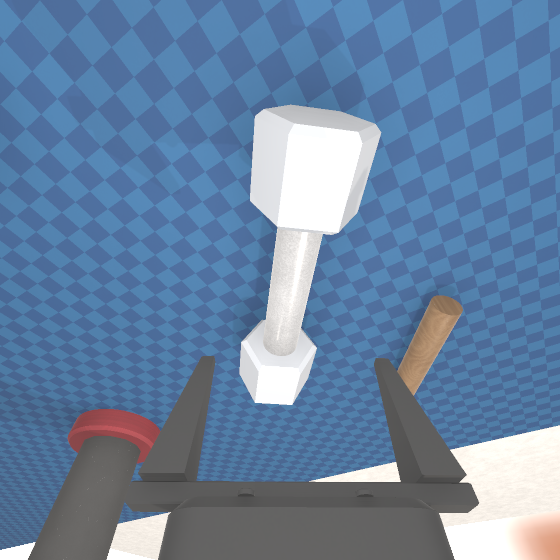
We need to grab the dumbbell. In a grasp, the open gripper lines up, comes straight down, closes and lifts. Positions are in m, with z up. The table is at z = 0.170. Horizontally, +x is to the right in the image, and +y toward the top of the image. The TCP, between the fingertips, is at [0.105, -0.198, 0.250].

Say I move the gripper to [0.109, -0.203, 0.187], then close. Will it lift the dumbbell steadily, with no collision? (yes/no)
yes
